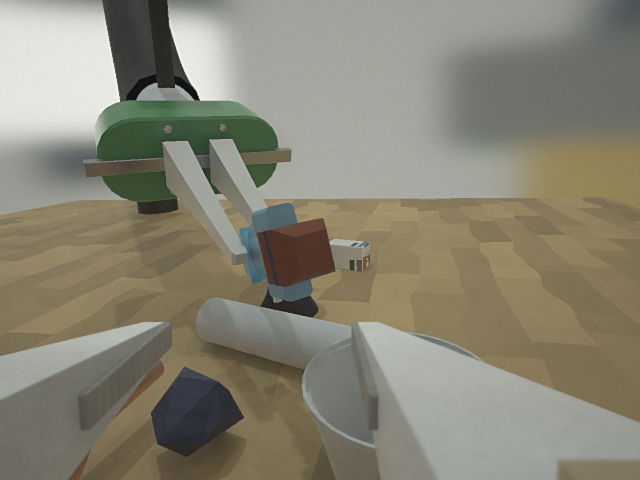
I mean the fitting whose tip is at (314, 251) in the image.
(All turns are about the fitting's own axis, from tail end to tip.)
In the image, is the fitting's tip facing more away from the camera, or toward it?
Toward

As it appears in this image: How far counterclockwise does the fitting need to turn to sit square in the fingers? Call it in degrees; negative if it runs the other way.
-4
